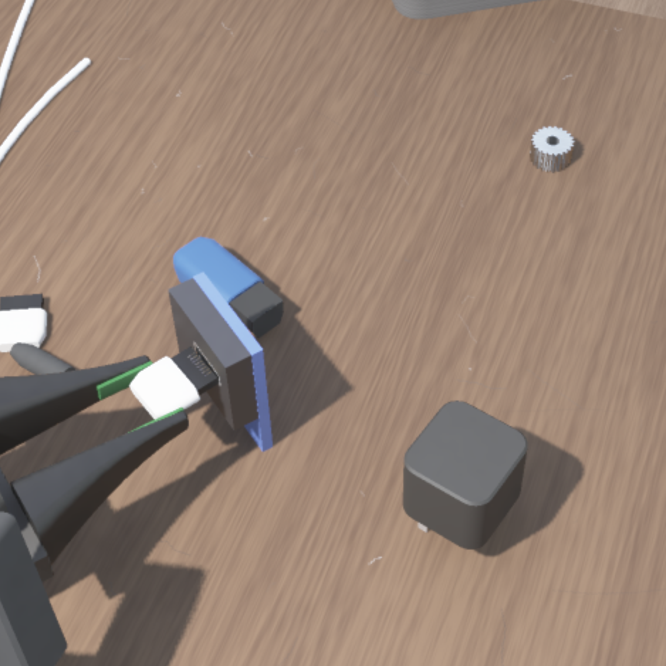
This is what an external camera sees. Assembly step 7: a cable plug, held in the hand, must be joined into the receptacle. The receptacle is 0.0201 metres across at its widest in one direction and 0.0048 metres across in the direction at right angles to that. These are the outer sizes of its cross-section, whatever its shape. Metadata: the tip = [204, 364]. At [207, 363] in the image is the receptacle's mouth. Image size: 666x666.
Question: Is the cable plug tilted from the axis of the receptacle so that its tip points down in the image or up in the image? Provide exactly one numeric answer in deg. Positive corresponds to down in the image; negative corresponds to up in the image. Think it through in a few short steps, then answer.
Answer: Tip at [204, 364]
20 mm back along its center line: [163, 389]
If it were straight, that would be at [161, 386]
The difference has a component of 4.3 px down in the image
At about 2.48 px/mm, that's 4.3 / 2.48 = 1.7 mm
Its tail end leans asin(1.7 / 20) = 5° that way, so its tip points up in the image
So: -5

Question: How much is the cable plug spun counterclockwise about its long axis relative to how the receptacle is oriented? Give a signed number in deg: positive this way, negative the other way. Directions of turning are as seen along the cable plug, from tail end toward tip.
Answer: -3
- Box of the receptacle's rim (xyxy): [194, 343, 219, 383]
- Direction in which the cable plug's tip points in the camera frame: [0.79, -0.48, 0.38]
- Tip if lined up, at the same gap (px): [204, 364]
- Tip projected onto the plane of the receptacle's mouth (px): [207, 363]
